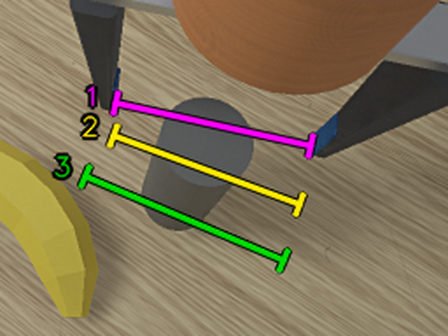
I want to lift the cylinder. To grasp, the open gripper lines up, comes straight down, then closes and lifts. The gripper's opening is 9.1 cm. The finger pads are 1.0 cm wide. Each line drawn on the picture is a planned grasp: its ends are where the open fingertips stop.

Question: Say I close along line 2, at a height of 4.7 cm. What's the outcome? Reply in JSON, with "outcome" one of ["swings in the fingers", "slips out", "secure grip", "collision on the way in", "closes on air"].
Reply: {"outcome": "secure grip"}
